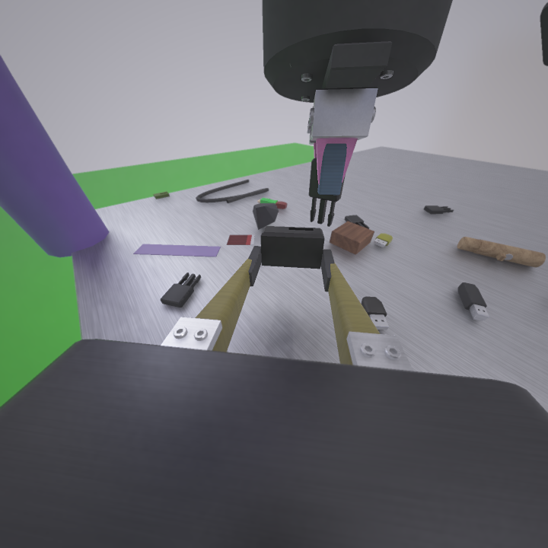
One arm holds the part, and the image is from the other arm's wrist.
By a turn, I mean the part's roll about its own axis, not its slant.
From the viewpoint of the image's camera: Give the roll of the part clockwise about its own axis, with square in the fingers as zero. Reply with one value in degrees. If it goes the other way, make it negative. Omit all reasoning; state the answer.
28
